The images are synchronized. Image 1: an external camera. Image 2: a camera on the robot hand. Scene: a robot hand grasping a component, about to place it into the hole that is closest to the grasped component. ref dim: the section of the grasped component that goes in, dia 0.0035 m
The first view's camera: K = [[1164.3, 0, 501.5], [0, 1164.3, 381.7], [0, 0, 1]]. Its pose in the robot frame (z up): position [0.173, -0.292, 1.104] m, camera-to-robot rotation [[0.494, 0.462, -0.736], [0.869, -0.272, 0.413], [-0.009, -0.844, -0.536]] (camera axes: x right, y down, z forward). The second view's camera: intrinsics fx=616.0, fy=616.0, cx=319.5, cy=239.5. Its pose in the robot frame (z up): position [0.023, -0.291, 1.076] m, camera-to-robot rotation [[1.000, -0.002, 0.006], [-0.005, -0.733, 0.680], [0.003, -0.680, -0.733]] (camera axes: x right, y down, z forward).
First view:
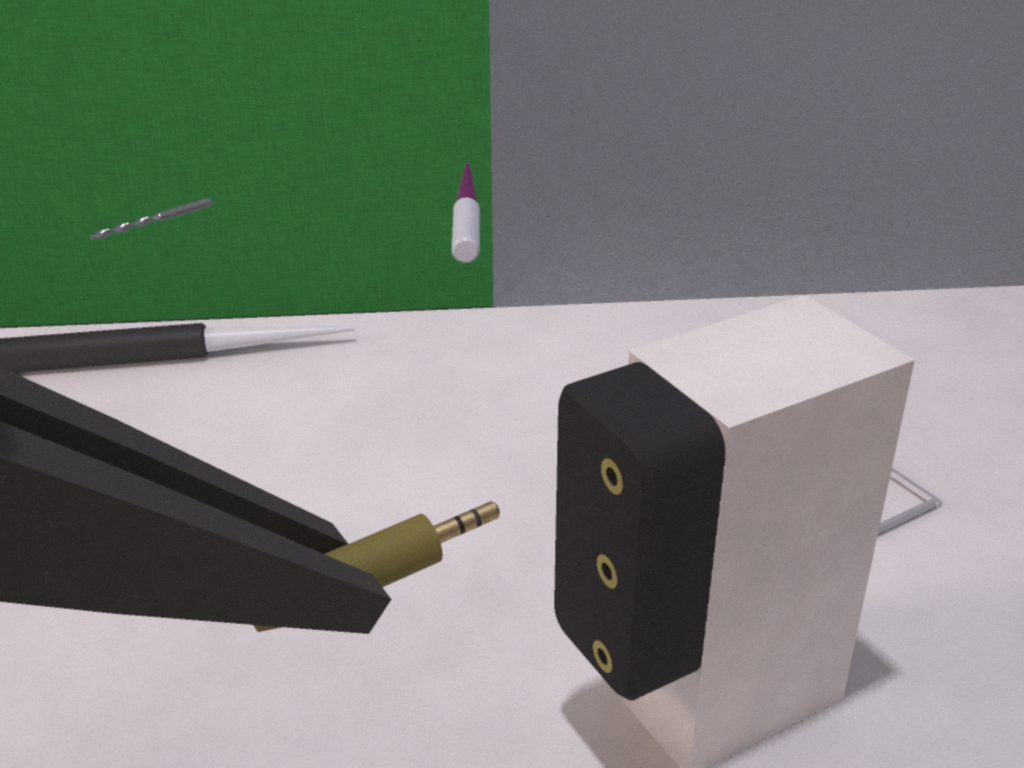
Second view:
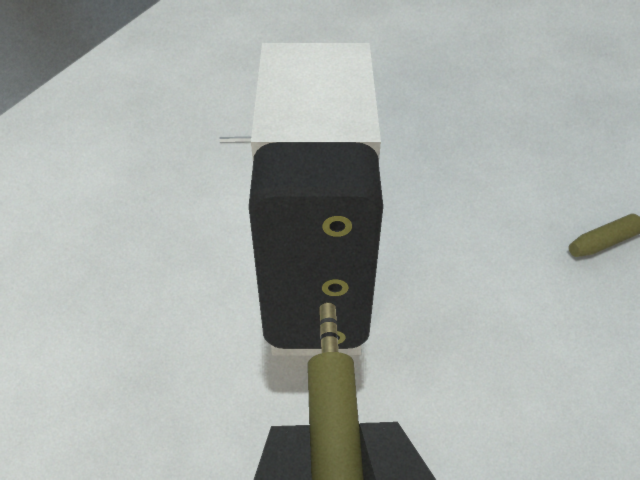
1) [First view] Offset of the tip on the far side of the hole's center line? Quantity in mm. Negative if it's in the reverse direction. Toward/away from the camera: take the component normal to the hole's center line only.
2.1
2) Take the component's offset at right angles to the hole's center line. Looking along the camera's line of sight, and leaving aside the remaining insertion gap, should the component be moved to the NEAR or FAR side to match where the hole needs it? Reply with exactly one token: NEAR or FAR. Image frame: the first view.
NEAR
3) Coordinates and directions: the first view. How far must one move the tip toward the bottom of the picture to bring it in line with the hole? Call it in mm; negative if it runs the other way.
1.7
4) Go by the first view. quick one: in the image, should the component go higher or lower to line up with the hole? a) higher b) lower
b
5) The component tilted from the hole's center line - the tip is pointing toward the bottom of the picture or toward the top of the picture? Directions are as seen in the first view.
up
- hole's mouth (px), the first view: (611, 476)
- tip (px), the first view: (496, 508)
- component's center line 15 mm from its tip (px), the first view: (425, 539)
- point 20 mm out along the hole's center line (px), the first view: (521, 509)
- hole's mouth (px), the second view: (337, 226)
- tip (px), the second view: (327, 305)
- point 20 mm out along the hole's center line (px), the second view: (339, 291)
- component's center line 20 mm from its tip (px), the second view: (332, 391)
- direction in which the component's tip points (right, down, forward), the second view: [-0.04, -0.76, 0.64]
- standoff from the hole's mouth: 23.7 mm
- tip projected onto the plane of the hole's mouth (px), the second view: (326, 226)
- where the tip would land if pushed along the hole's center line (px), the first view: (603, 469)
